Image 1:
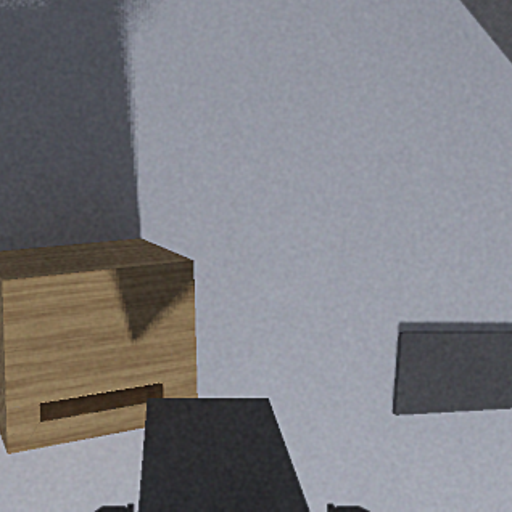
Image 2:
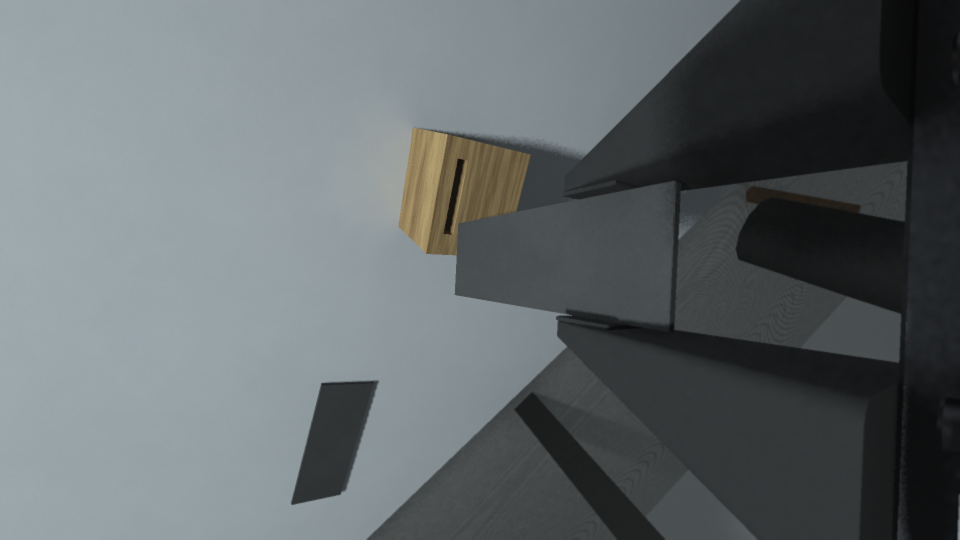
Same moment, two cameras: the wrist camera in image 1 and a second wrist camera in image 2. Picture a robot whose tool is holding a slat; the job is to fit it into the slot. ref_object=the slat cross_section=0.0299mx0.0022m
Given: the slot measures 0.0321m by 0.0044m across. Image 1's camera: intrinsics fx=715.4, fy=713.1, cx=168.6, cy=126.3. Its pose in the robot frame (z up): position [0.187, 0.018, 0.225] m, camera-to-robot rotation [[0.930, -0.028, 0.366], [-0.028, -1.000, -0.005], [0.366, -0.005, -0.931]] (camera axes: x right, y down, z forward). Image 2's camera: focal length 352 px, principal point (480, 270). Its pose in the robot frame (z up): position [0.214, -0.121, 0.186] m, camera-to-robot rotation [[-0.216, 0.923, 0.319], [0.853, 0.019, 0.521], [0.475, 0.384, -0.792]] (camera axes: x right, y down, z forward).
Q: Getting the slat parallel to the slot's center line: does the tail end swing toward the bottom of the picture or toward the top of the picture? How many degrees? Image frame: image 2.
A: 21 degrees down
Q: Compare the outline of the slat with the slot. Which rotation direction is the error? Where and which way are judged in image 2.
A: Clockwise
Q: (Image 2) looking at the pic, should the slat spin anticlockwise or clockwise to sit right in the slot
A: anticlockwise
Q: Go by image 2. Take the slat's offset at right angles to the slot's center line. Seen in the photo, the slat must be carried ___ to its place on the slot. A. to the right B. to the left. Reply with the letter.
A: A
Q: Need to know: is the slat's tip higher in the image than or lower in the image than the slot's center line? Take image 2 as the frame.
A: Lower
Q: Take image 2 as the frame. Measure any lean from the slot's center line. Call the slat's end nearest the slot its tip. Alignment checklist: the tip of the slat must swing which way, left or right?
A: right
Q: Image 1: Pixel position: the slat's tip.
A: (207, 401)
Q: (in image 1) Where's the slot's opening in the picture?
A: (103, 401)
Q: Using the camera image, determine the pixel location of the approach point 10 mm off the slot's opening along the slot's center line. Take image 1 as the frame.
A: (115, 416)
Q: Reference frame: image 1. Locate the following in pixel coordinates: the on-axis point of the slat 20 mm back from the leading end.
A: (212, 436)
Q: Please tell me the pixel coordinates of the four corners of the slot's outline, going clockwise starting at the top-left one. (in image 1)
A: (39, 403), (163, 382), (163, 399), (40, 421)
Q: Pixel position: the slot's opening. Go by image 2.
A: (455, 198)
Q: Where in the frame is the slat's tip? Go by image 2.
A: (458, 259)
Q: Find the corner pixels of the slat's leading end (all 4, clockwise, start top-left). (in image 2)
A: (458, 223), (462, 223), (459, 295), (454, 295)
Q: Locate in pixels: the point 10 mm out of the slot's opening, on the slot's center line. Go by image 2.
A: (465, 203)
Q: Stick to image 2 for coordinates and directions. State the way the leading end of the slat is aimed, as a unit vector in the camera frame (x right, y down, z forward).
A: [-0.53, -0.02, 0.85]
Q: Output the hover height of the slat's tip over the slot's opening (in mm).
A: 12.7
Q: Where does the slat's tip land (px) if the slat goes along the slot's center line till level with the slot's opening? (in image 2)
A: (446, 249)
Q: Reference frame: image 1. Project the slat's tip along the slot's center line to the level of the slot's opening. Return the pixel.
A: (187, 384)
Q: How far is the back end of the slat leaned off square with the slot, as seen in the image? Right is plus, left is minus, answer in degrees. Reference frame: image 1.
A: -21°
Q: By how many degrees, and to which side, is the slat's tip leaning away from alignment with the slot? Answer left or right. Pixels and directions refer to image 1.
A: 21 degrees, right
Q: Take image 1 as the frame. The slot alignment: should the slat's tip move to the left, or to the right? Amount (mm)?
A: 22.9 mm left
